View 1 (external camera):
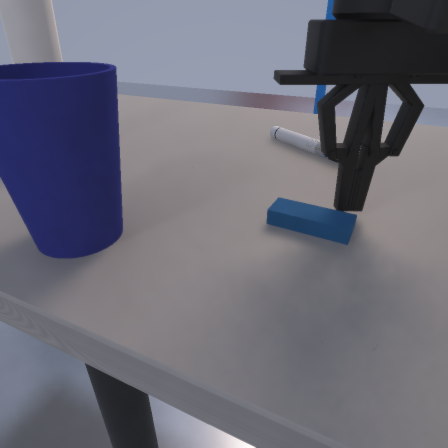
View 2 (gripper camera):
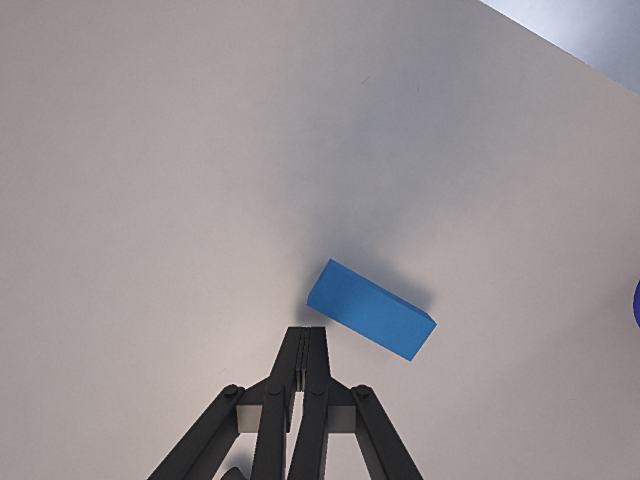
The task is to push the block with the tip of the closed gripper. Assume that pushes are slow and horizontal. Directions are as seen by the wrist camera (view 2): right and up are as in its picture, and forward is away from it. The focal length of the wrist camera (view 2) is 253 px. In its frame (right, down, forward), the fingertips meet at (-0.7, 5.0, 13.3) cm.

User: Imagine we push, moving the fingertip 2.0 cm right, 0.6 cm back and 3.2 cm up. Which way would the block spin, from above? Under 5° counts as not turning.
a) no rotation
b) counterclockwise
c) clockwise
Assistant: c
